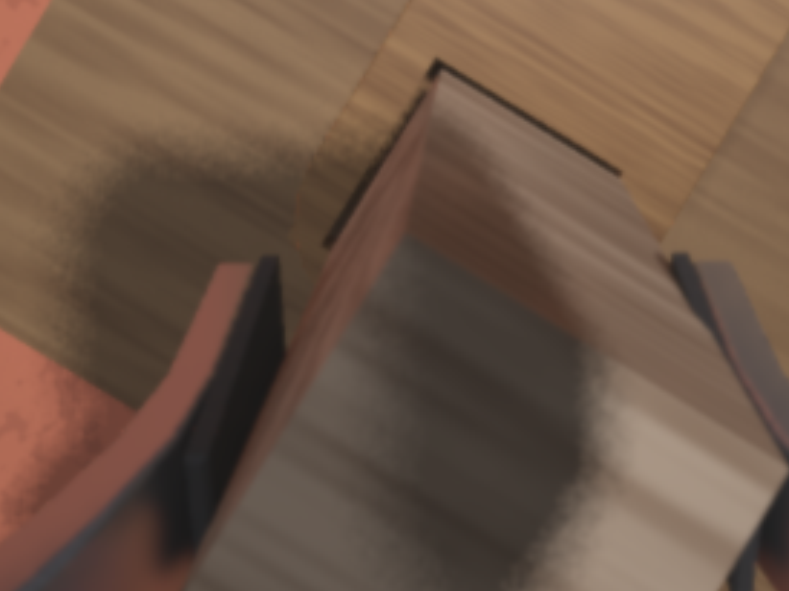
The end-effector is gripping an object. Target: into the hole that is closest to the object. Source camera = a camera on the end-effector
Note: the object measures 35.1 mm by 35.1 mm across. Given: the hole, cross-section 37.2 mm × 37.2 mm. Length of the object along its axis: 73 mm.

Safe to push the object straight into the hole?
Yes. It's lined up and straight, so slide it straight in.
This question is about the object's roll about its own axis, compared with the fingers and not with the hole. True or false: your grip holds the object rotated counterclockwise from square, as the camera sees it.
False
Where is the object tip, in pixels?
(476, 215)
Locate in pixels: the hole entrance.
(472, 208)
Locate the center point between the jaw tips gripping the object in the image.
(475, 309)
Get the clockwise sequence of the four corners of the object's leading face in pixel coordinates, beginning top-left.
(441, 69), (621, 179), (511, 361), (331, 250)
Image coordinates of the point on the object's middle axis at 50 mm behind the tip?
(477, 382)
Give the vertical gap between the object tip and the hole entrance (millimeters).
2 mm
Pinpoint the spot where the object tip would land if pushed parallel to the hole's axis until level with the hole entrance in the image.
(476, 211)
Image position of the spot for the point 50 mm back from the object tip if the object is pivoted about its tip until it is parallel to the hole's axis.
(478, 384)
